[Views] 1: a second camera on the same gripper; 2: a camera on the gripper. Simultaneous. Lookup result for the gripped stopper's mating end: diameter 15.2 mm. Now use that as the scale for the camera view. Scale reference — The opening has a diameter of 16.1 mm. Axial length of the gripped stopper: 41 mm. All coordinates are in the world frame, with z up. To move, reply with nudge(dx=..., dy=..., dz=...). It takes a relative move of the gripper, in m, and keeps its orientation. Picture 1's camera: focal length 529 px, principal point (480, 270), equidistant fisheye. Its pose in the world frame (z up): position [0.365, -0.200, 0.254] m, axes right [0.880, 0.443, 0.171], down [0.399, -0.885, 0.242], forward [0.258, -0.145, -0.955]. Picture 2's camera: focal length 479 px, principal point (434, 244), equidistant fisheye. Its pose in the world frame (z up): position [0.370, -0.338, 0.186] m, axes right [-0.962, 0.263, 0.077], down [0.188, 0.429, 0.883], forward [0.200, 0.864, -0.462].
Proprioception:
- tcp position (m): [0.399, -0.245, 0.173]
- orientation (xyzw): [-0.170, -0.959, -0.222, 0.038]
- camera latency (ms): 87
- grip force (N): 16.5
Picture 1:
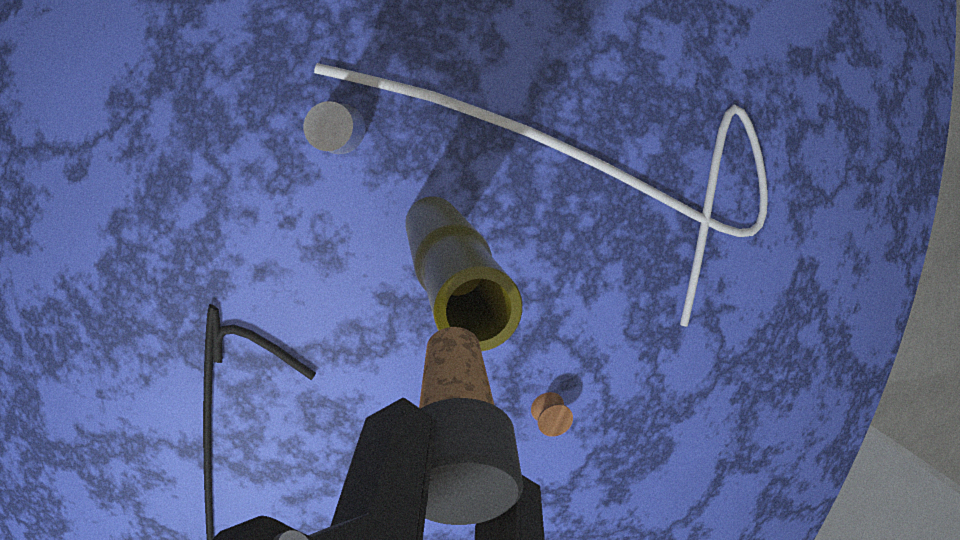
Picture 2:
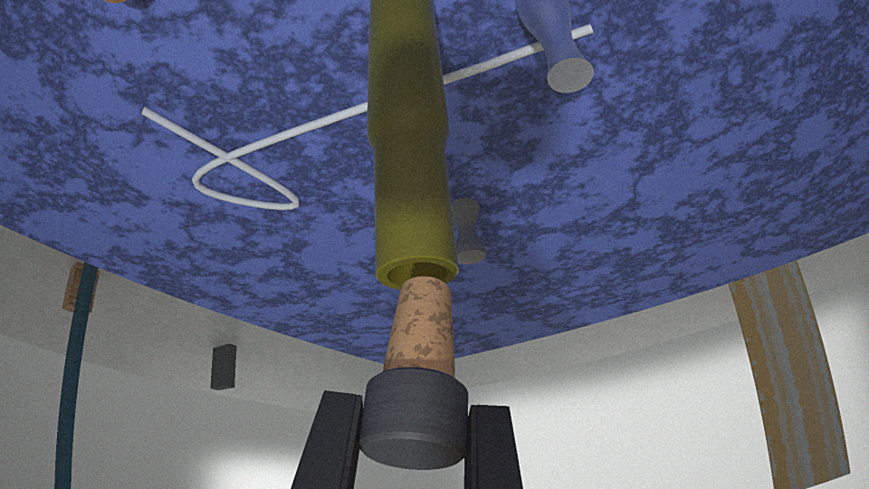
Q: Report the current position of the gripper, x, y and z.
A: [0.399, -0.245, 0.173]

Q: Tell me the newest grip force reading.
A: 16.5 N

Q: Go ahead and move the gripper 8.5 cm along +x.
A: nudge(dx=0.085, dy=0.000, dz=0.000)

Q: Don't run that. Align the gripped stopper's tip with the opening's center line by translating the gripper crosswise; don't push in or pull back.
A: nudge(dx=0.004, dy=0.008, dz=0.000)
